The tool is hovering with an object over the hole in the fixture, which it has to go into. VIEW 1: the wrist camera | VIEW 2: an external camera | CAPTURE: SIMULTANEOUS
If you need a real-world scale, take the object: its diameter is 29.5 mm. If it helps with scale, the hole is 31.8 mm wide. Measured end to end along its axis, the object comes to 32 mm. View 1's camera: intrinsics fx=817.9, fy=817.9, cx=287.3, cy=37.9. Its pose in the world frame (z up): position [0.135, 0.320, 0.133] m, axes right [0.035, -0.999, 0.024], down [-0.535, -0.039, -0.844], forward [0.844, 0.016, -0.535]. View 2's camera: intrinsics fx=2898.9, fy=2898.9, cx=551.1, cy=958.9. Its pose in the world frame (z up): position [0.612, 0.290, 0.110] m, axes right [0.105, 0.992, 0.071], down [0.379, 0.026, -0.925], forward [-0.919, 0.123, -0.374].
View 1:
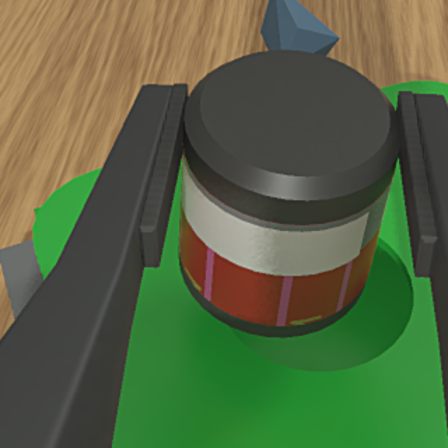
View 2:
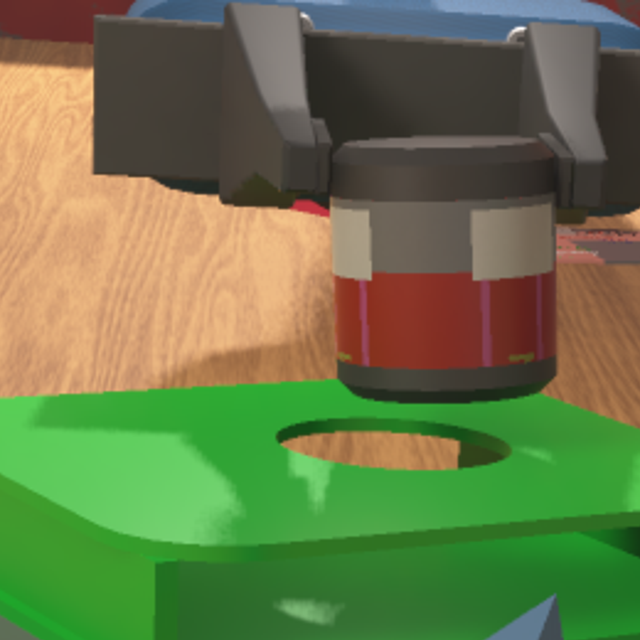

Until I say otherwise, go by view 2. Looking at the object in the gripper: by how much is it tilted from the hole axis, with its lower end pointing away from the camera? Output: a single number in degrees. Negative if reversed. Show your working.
If it were straight, the object would be seen about 79° from end-on
It's seen about 82° from end-on
Its top leans 82 - 79 = 3° away from the camera, so its lower end points towards the camera
Answer: -3
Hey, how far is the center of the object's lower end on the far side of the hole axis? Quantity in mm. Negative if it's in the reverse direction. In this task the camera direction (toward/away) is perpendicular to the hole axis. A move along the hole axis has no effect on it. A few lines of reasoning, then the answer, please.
View 2: lower end at (448, 390), hole at (394, 442)
View 1: lower end at (273, 262), hole at (315, 286)
Let g be the gap along the axis, d the offset away from view 2's camera, and s the offset to the right in view 2
s ≈ 6.8 mm
In view 2 it looks 7.4 mm out along the axis: 0.98 g + 0.21 d = 7.4
In view 1 it looks 3.1 mm out along the axis: 0.65 g - 0.76 d + 0.02 s = 3.1
Solving: g = 7.1 mm, d = 2.2 mm
Answer: +2.2
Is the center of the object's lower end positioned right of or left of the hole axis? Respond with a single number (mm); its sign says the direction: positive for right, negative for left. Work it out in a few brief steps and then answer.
Lower end at (448, 390), hole at (394, 442)
Gap along the axis ≈ 7.1 mm
Pushed straight in, it lands at (445, 442)
Its miss has a component of 50.9 px right
Scale that way ≈ 7.45 px/mm
Offset = 50.9 / 7.45 = 6.8 mm
Answer: +6.8
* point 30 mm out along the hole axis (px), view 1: (324, 143)
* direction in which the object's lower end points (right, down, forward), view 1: [-0.10, 0.80, 0.58]
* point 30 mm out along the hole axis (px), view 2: (405, 214)
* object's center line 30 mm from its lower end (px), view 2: (441, 158)
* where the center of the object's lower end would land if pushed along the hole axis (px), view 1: (272, 292)
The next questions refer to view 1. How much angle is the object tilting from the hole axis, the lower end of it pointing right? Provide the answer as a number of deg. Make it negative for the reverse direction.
-5
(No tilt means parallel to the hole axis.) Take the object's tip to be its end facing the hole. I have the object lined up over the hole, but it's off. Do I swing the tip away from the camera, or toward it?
Toward the camera.
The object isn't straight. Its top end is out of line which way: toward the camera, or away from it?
toward
